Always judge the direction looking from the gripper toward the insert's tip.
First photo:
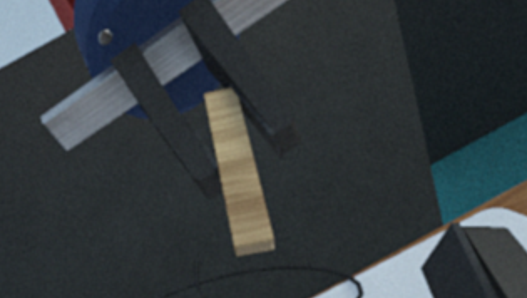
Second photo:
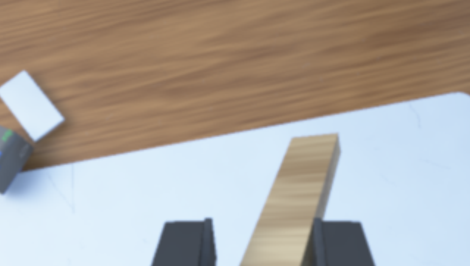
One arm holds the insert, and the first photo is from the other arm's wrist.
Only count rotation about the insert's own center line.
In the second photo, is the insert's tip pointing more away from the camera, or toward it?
Away

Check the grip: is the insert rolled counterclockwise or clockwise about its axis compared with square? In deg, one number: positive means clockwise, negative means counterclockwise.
-15
